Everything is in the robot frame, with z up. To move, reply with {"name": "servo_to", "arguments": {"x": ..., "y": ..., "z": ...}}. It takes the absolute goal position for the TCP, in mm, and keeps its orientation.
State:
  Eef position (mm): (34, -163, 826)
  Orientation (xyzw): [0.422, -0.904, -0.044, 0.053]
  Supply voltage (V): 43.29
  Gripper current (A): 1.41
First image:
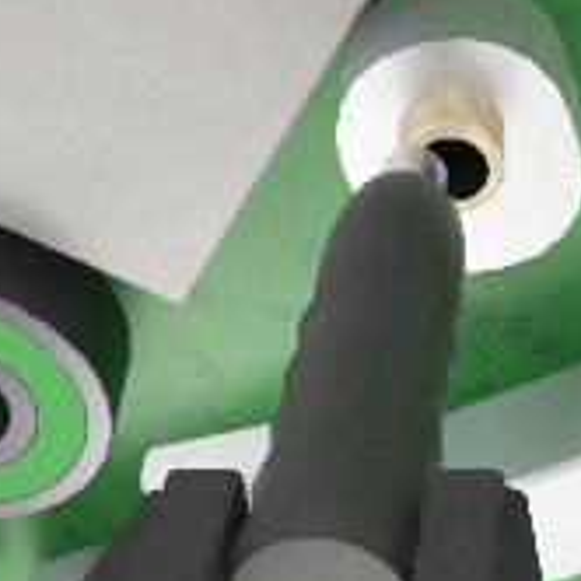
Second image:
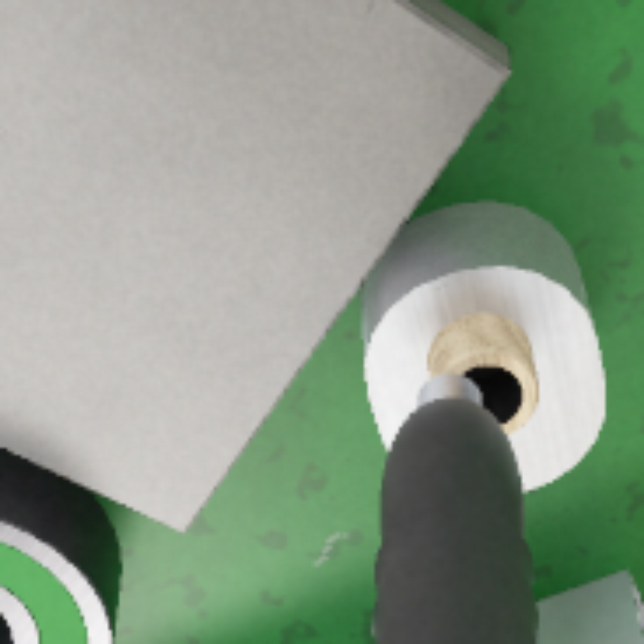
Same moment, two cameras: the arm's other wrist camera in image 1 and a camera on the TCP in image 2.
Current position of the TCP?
(34, -163, 826)
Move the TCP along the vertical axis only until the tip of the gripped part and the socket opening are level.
{"name": "servo_to", "arguments": {"x": 34, "y": -163, "z": 825}}
